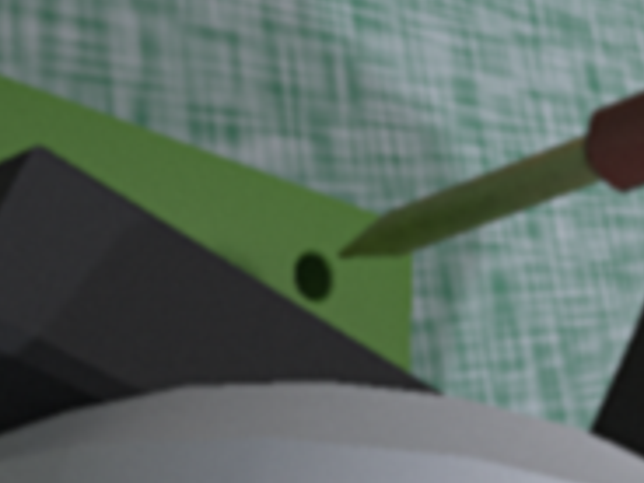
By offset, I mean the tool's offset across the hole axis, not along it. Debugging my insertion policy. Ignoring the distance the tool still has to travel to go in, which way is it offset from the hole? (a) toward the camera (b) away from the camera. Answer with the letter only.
a
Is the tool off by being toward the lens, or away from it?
Toward the lens, 4 mm.
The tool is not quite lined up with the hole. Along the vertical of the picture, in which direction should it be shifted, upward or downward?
Downward
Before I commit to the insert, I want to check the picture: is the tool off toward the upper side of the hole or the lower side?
It's off toward the upper side in the picture.
